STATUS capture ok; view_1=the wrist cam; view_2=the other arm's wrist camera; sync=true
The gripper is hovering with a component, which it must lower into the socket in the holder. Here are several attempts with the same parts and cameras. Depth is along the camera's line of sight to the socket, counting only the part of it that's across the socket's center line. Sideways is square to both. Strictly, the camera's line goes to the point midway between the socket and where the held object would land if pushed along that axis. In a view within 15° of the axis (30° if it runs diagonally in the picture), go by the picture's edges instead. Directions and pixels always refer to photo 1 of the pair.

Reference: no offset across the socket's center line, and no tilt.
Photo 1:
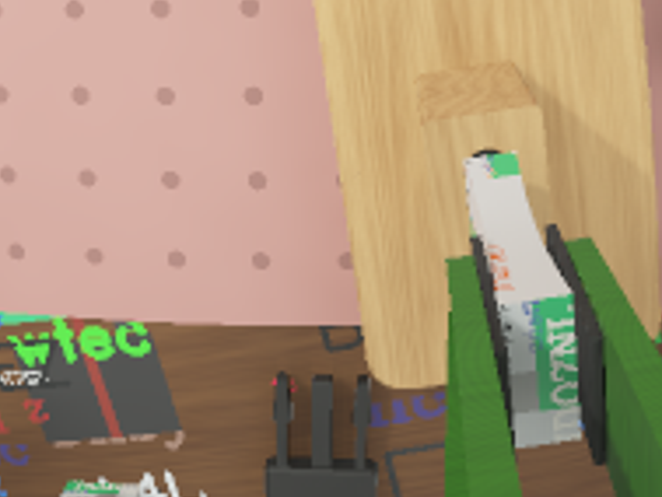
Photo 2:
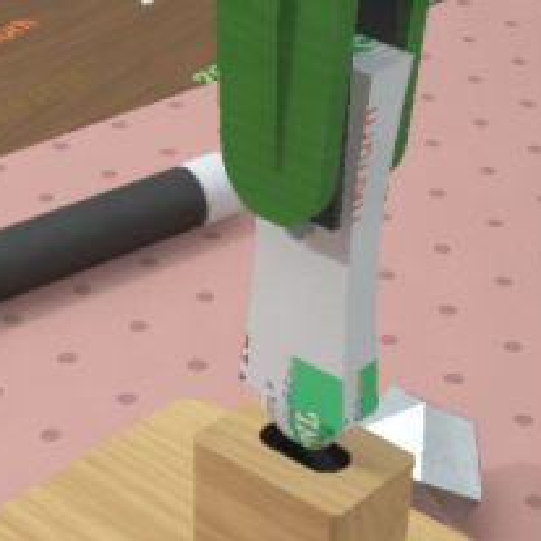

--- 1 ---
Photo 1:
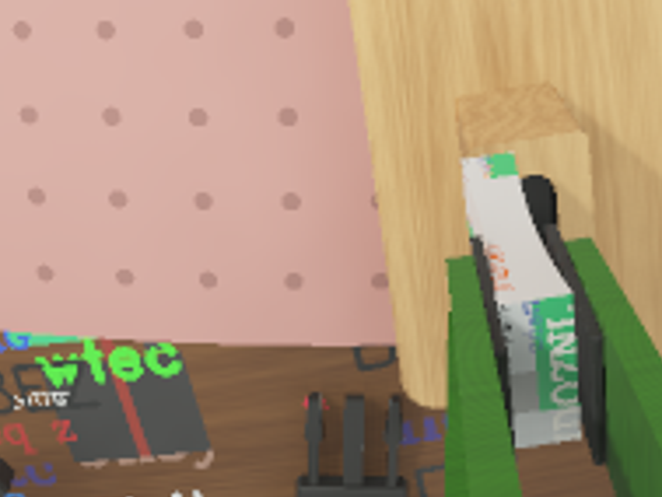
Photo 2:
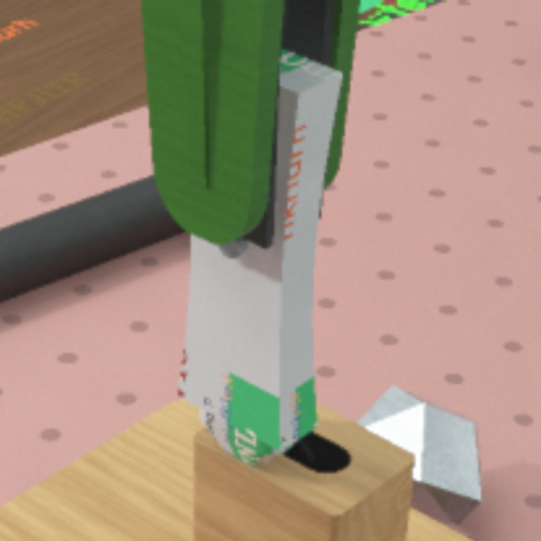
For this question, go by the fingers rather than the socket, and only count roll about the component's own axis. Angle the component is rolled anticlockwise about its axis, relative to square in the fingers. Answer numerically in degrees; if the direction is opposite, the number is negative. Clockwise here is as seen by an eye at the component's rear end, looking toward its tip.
0
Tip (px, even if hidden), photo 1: (488, 196)
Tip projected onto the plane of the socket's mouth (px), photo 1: (487, 196)

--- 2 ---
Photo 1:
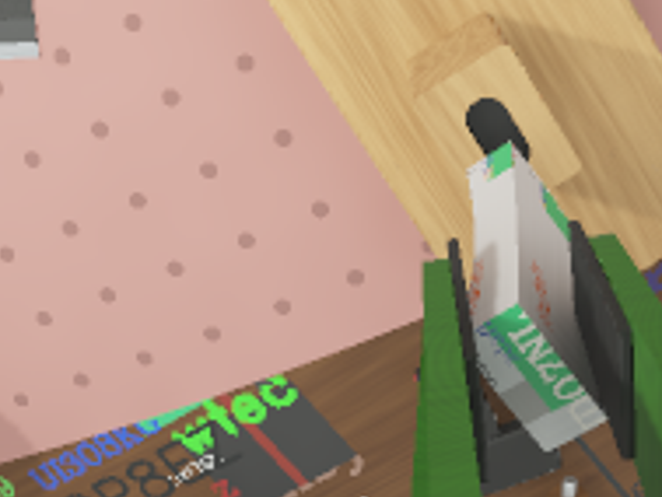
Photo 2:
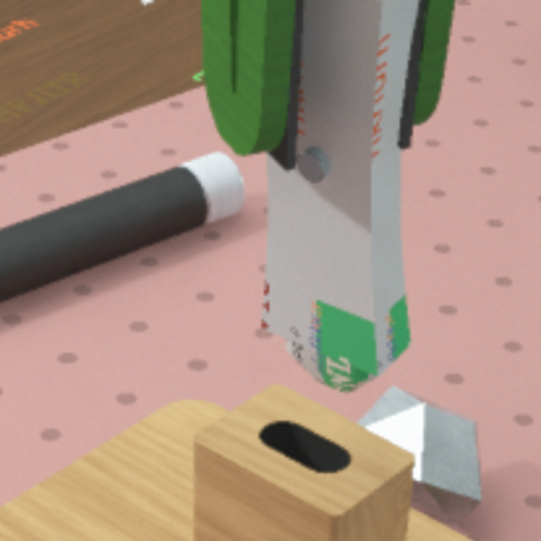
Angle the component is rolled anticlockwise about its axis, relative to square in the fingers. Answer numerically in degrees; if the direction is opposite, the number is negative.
29
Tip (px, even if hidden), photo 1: (521, 183)
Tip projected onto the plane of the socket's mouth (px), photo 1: (511, 157)

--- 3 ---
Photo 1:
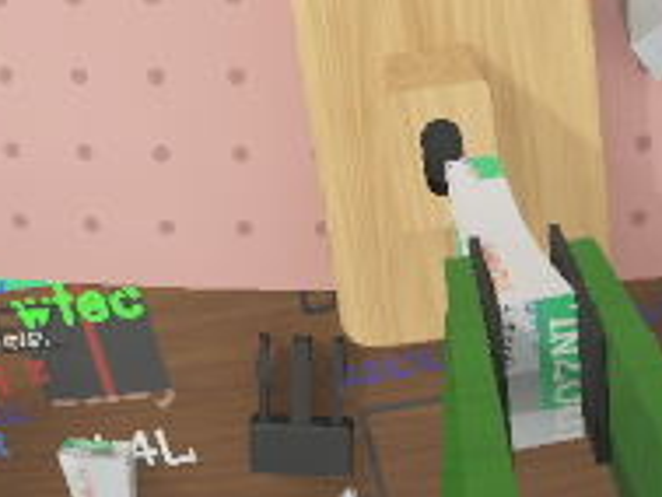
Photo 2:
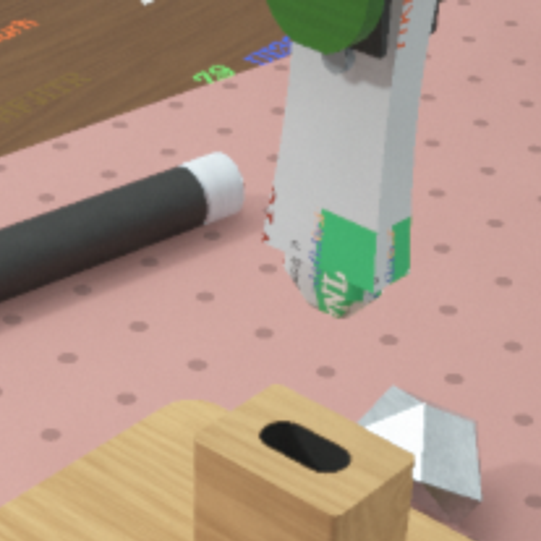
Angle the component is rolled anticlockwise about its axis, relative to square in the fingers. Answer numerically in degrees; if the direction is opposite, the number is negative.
0
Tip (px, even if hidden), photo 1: (470, 199)
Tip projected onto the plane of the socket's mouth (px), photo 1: (461, 157)
